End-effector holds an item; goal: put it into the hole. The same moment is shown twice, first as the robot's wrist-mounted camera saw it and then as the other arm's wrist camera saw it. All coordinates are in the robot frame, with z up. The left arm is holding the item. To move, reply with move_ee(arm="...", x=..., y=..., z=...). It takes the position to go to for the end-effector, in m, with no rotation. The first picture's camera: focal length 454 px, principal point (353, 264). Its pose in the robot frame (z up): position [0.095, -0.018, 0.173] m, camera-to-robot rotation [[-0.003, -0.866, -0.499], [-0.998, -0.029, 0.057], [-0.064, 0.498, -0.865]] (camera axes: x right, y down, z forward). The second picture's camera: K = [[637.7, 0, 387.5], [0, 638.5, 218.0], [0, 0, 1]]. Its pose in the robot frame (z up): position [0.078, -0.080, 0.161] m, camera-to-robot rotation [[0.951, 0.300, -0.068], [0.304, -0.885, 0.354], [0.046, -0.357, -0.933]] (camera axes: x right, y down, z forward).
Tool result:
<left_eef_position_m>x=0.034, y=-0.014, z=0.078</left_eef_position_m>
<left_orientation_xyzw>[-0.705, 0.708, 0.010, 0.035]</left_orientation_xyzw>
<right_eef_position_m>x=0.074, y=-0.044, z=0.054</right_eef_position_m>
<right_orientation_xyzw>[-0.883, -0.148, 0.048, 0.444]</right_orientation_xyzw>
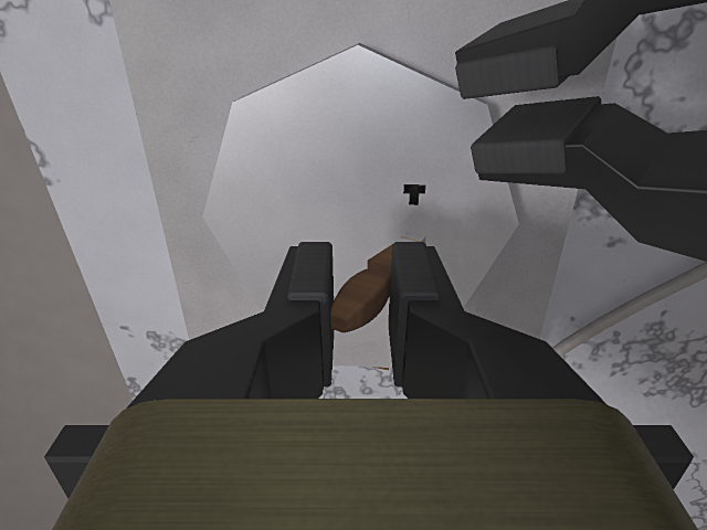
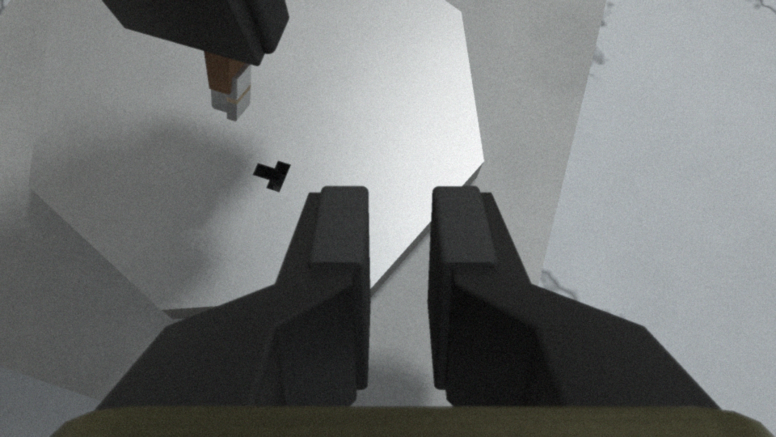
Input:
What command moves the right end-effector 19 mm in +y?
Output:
move_ee(arm="right", x=0.074, y=-0.025, z=0.054)
